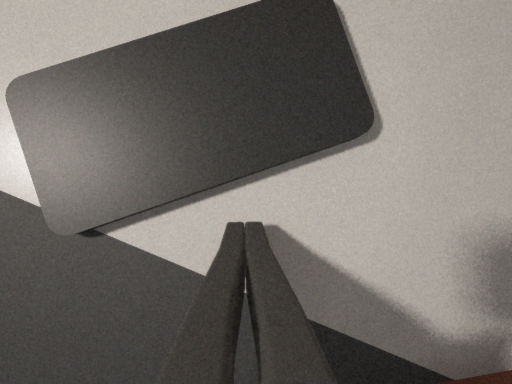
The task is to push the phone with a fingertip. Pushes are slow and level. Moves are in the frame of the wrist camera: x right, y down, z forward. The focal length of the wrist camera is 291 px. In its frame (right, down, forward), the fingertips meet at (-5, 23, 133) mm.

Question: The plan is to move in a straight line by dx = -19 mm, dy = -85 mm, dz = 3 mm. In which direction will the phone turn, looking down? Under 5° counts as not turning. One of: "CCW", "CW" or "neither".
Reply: CCW
